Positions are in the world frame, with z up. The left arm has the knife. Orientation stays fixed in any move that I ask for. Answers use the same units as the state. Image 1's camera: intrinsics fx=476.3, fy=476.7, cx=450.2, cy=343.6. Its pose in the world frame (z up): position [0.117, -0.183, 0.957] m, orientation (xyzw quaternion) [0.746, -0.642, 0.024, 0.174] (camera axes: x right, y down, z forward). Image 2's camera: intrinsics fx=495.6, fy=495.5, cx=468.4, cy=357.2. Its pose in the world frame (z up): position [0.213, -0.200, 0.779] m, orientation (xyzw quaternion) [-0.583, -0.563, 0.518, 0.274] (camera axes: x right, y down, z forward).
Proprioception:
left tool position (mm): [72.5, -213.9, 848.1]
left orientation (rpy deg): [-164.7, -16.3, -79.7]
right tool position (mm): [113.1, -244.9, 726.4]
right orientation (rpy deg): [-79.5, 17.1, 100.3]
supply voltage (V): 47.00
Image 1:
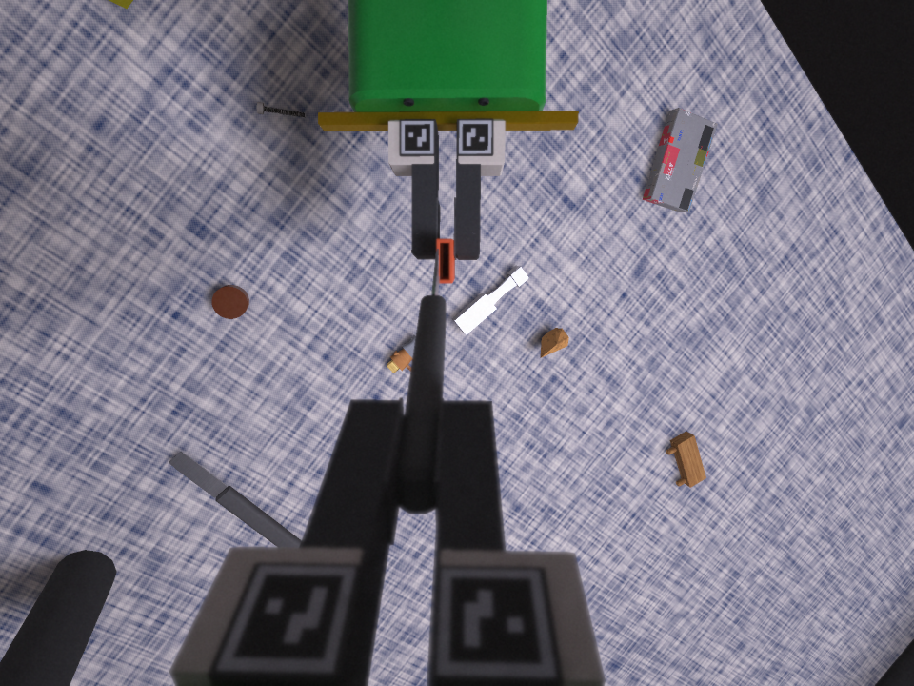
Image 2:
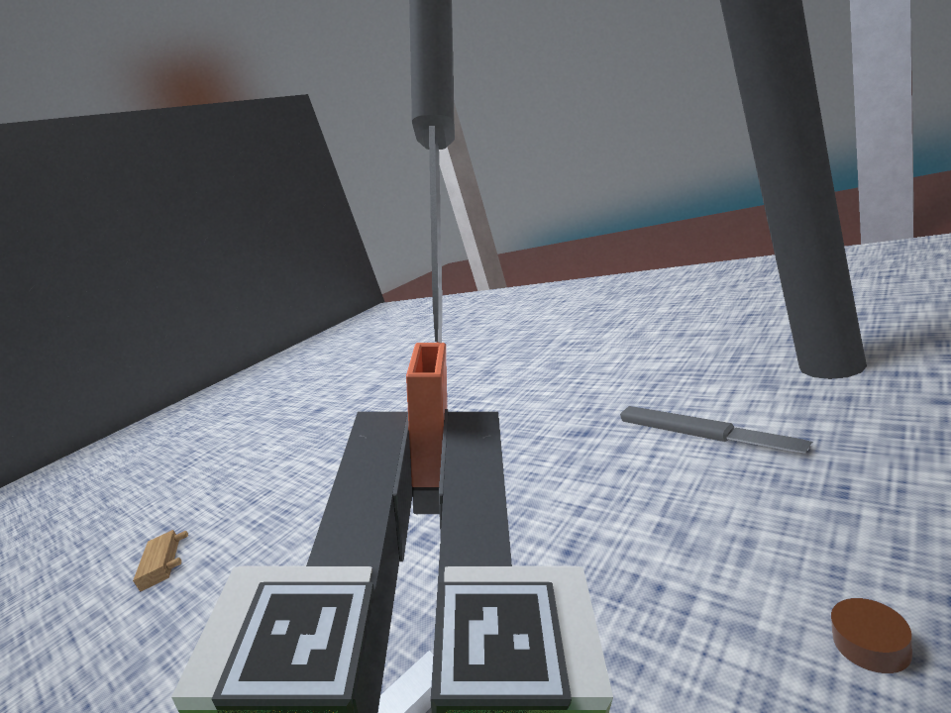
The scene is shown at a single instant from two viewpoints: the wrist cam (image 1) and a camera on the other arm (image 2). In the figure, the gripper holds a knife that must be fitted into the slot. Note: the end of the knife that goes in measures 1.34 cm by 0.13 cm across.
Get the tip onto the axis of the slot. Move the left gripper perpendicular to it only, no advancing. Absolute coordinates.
[73.0, -216.3, 848.9]

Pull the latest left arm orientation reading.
[-164.7, -16.3, -79.7]
